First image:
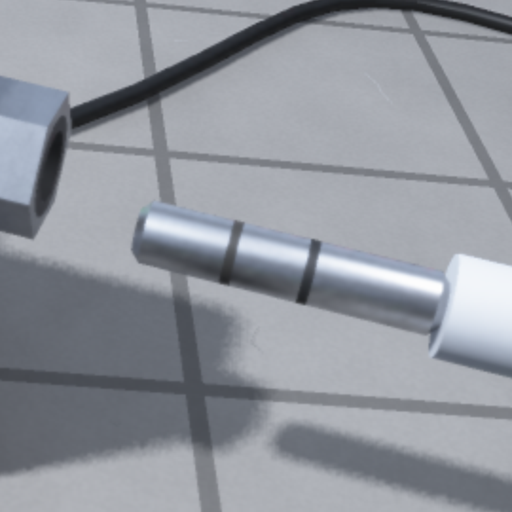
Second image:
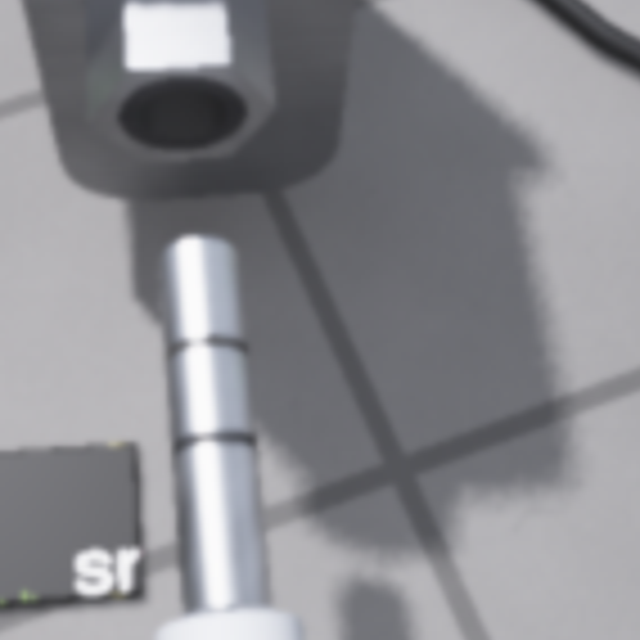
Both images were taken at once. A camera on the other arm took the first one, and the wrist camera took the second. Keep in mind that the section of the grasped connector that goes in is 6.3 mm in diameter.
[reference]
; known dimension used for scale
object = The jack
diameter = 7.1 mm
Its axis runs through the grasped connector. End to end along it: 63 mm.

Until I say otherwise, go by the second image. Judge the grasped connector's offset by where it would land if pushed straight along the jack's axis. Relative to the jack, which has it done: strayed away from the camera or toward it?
away
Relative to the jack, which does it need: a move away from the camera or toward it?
toward
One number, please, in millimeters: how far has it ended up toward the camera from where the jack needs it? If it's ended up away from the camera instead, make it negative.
-5 mm
